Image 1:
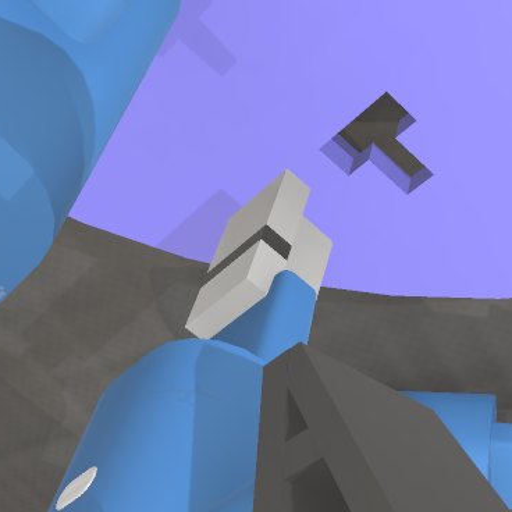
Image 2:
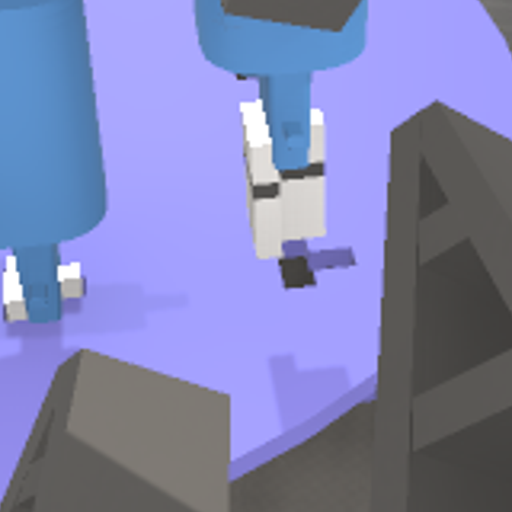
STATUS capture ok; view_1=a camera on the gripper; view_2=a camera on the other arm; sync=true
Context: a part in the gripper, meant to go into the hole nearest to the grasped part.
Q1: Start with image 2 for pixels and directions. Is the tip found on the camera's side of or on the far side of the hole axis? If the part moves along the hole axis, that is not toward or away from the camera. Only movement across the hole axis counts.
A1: camera's side
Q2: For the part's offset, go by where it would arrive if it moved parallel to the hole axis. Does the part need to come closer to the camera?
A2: No.
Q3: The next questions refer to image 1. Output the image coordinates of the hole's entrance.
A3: [386, 153]
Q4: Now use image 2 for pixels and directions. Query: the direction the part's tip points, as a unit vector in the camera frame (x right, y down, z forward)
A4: [-0.05, 0.79, 0.61]
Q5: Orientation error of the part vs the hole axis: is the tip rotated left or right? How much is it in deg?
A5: right, 1 deg
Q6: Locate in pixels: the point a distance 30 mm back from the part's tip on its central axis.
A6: [281, 51]
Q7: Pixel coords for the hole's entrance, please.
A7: [316, 260]
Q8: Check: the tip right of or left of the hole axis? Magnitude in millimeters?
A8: left, 4 mm
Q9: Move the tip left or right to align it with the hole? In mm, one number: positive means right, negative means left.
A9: 4
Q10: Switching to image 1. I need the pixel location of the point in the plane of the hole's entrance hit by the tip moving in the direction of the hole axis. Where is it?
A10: [311, 160]
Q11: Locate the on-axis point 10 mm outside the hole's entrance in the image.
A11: [374, 203]
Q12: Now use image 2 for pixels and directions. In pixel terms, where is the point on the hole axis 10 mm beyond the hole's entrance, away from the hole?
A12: [316, 208]
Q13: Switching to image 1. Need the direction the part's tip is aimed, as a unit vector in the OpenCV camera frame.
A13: [0.17, -0.72, 0.68]
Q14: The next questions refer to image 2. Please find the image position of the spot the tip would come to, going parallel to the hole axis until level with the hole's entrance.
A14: [289, 297]
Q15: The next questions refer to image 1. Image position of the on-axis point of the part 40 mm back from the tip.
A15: [200, 487]
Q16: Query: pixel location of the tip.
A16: [292, 220]
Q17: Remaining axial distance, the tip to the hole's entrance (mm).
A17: 12 mm
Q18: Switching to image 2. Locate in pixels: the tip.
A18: [288, 233]
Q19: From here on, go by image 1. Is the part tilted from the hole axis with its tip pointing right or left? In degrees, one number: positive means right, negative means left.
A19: 1
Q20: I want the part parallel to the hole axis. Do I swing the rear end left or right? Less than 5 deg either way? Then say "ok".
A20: ok
